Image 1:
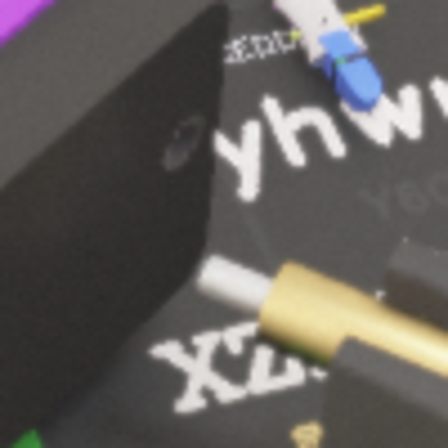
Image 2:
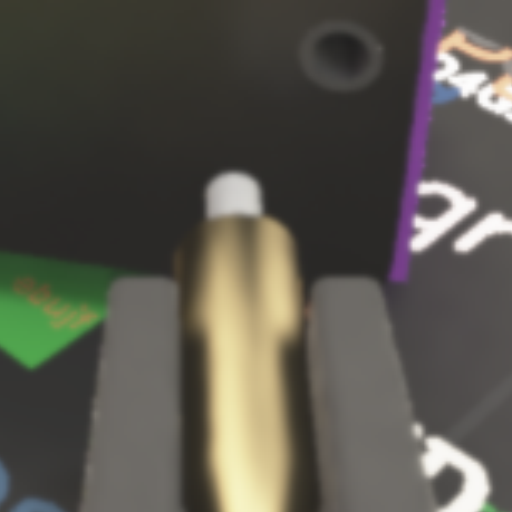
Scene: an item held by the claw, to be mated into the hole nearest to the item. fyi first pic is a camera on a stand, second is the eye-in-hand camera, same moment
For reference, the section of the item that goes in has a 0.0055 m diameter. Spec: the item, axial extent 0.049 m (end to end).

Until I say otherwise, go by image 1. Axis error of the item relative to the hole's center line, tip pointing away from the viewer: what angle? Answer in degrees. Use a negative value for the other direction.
-7

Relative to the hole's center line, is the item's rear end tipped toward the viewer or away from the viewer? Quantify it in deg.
7 degrees away

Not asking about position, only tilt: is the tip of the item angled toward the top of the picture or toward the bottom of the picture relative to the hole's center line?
down
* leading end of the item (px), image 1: [201, 272]
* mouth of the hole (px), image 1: [183, 142]
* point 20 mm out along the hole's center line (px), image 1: [299, 216]
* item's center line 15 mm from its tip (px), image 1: [301, 314]
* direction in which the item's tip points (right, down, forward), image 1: [-0.88, -0.36, 0.30]
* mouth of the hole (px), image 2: [340, 56]
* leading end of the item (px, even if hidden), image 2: [232, 189]
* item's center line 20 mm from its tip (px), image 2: [240, 322]
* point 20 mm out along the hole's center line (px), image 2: [314, 173]
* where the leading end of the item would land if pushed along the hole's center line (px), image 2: [250, 126]
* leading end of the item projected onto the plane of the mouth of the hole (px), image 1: [137, 230]
